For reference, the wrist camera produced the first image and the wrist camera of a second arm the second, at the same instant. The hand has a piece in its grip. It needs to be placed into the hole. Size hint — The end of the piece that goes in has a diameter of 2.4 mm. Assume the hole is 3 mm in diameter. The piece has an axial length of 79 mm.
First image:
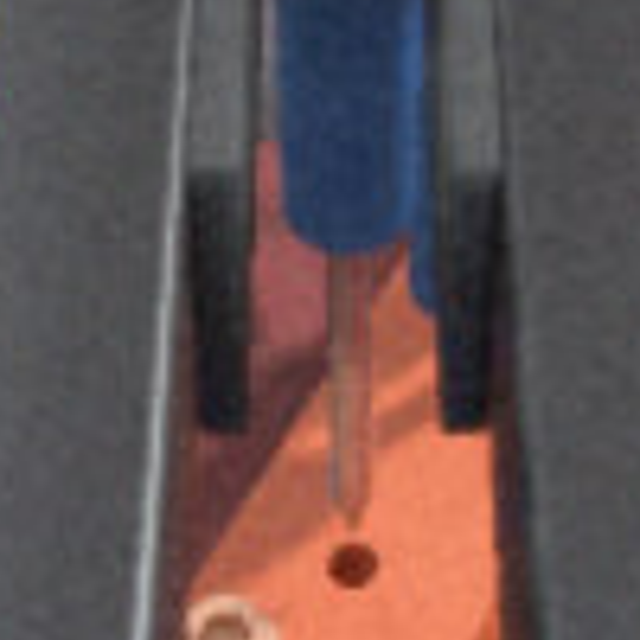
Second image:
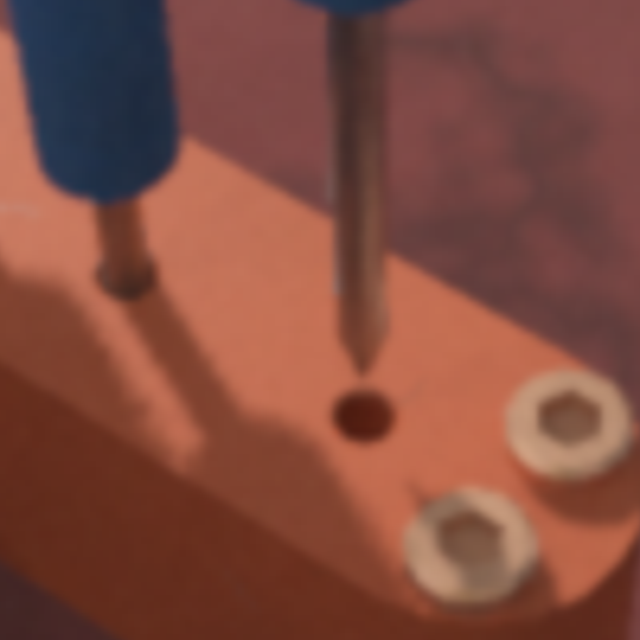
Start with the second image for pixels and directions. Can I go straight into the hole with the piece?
Yes. It's lined up and straight, so slide it straight in.
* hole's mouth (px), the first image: [351, 564]
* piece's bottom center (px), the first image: [352, 532]
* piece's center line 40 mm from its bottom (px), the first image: [346, 47]
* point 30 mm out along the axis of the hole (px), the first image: [352, 225]
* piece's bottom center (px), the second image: [363, 376]
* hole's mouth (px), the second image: [364, 416]
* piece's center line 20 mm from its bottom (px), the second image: [357, 97]
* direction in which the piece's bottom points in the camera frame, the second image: [0.02, 0.56, 0.83]
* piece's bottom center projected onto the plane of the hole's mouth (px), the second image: [364, 415]
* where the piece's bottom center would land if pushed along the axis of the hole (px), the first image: [352, 564]
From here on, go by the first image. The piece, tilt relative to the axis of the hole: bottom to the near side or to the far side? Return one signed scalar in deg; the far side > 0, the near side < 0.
0.4
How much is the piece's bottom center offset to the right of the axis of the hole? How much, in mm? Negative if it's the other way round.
0
